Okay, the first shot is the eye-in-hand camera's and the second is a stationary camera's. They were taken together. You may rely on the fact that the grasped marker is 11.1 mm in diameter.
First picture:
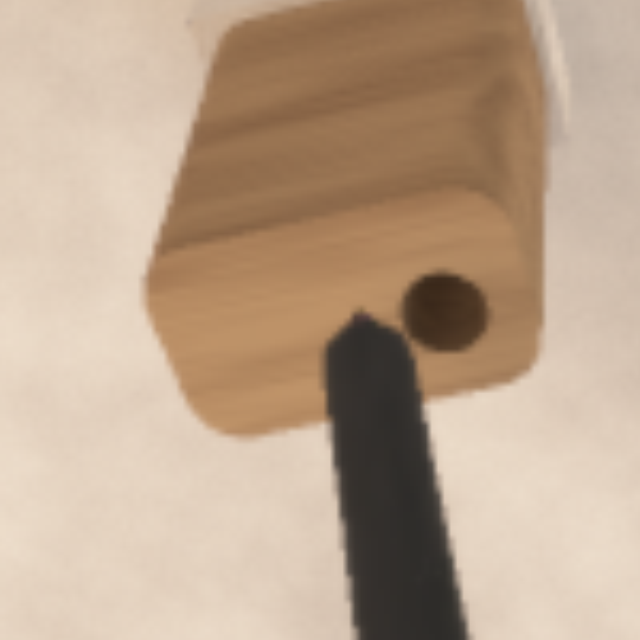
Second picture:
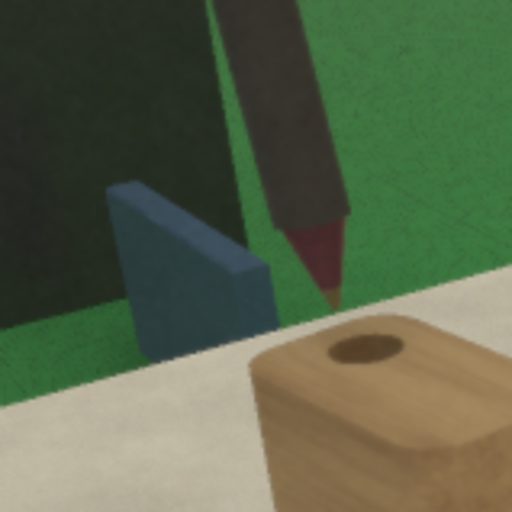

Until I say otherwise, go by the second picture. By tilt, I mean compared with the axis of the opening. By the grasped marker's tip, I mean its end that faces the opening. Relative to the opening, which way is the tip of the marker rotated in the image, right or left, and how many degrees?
Right, 6 degrees
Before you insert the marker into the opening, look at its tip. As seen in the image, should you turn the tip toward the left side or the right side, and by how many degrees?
The left side, 6 degrees
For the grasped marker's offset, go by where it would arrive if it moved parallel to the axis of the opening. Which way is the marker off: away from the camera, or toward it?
toward
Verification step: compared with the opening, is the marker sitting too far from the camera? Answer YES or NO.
NO
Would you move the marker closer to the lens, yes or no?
No
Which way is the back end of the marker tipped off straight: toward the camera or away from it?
The back end is tipped away from the camera.
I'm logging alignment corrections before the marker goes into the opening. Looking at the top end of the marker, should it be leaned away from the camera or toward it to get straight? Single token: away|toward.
toward
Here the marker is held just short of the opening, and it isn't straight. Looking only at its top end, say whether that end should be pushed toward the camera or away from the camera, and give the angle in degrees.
Toward the camera, 8°
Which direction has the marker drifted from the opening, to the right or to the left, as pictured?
It has drifted to the left.
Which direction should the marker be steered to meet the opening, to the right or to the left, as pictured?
It should be steered to the right.
